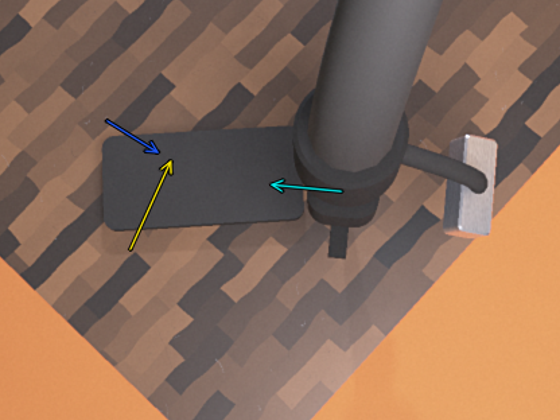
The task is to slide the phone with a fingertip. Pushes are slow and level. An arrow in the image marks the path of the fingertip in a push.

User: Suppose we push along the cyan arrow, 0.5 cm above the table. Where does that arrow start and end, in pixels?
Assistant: From (341, 191) to (271, 184)

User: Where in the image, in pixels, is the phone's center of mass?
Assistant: (203, 178)

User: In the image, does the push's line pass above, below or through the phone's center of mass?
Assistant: Through it

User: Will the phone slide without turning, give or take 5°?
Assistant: Yes
